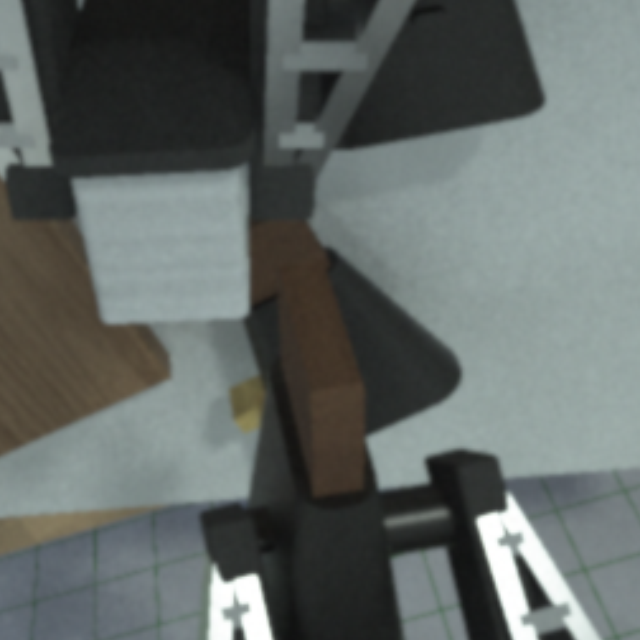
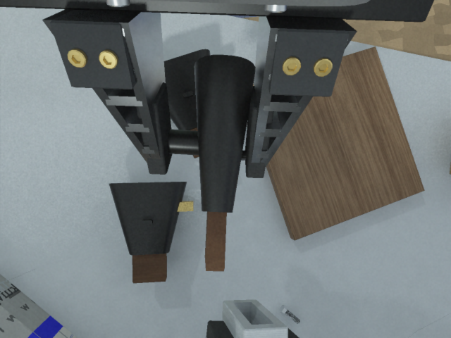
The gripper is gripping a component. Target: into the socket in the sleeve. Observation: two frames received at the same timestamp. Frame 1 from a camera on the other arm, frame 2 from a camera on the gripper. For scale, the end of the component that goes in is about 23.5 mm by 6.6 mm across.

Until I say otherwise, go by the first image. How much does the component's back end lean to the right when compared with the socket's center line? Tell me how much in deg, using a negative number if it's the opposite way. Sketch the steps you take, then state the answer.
Tip at (317, 320)
50 mm back along its center line: (322, 542)
If it were straight, that would be at (321, 535)
The difference has a component of 0.4 px to the right
At about 6.26 px/mm, that's 0.4 / 6.26 = 0.1 mm
Its back end leans asin(0.1 / 50) = 0° that way
Answer: 0

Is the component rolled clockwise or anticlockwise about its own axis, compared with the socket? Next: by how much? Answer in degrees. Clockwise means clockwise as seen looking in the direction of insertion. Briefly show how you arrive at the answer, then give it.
Across its tip, its midline runs from (293, 324) to (341, 317)
Matched to the socket, that would run from (293, 321) to (342, 319)
So it's rolled about 8° clockwise
Answer: clockwise, 8°

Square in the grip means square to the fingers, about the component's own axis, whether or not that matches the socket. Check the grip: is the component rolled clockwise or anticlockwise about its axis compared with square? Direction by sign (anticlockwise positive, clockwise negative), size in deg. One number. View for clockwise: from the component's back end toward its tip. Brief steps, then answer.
Across its tip, its midline runs from (293, 324) to (341, 317)
Square in the fingers, that would run from (294, 326) to (340, 315)
So it's rolled about 5° anticlockwise
Answer: 5

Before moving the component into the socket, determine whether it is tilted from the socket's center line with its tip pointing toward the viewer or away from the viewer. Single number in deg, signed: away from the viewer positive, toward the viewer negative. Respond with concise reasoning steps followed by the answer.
Tip at (317, 320)
50 mm back along its center line: (322, 542)
If it were straight, that would be at (321, 535)
The difference has a component of 6.7 px toward the viewer
At about 5.74 px/mm, that's 6.7 / 5.74 = 1.2 mm
Its back end leans asin(1.2 / 50) = 1° that way, so its tip points away from the viewer
Answer: 1

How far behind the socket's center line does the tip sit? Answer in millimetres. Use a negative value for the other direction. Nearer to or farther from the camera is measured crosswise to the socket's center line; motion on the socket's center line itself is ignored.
-1.2

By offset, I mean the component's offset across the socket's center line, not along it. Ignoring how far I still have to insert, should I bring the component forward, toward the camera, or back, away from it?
I should bring it back.
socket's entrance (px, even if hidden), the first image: (180, 220)
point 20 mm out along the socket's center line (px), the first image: (195, 334)
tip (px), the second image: (213, 264)
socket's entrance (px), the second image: (251, 312)
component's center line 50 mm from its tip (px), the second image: (219, 139)
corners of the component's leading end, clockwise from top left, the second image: (205, 259), (219, 260), (223, 271), (205, 271)
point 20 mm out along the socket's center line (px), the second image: (252, 258)
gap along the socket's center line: 17.8 mm
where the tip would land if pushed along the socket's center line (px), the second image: (211, 314)
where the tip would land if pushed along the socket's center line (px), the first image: (315, 217)

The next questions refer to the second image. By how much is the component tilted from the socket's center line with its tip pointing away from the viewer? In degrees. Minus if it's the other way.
1
